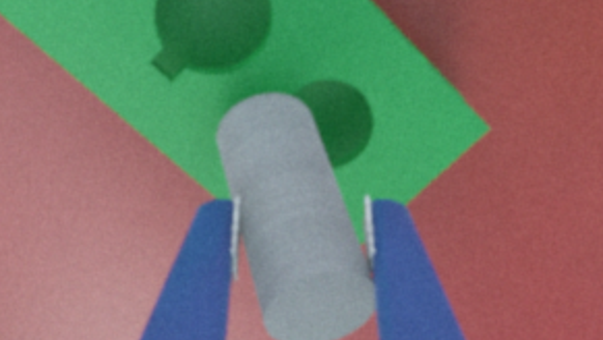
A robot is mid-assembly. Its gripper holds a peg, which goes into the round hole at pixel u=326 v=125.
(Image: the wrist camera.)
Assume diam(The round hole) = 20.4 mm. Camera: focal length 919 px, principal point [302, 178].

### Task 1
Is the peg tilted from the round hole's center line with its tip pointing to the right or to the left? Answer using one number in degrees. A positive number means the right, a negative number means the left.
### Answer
-1
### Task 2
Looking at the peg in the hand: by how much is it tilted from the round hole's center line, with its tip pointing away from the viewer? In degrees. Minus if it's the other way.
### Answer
-22
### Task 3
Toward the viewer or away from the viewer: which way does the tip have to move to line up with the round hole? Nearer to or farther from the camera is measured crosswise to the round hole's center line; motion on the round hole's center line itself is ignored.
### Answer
away
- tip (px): [265, 131]
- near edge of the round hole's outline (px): [312, 82]
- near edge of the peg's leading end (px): [252, 96]
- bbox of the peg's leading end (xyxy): [217, 93, 312, 167]
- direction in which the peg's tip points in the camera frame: [-0.23, -0.69, 0.69]
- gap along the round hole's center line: 4 mm
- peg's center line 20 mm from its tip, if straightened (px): [274, 170]
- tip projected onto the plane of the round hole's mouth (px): [263, 124]
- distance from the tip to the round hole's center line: 13 mm
